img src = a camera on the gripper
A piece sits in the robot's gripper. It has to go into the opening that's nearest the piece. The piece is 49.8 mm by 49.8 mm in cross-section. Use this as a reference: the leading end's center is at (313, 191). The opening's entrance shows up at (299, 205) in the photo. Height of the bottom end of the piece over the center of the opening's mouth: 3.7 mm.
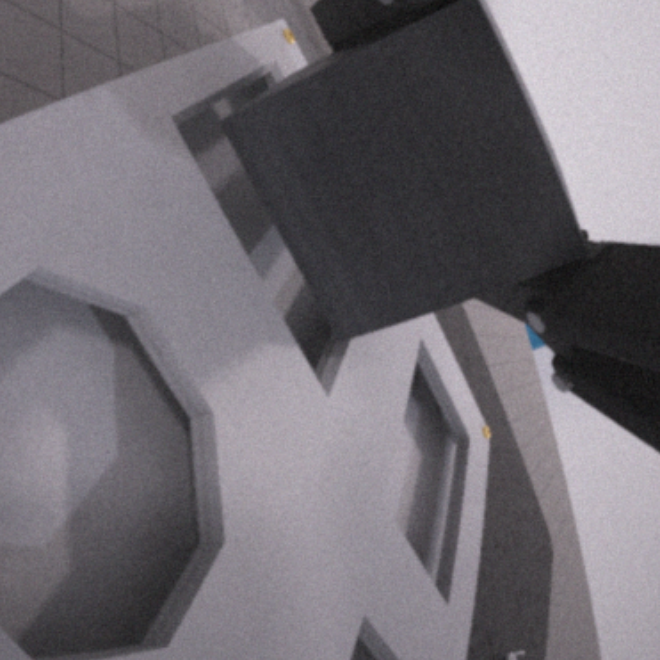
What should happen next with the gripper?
It's lined up and straight, so guide it straight in.
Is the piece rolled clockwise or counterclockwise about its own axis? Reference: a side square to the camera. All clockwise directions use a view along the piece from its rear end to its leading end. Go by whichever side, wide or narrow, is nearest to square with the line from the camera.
counterclockwise
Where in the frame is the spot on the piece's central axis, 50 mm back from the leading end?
(522, 99)
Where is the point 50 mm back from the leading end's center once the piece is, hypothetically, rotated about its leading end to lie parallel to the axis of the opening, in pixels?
(522, 98)
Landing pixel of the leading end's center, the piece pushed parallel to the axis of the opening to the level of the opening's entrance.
(299, 197)
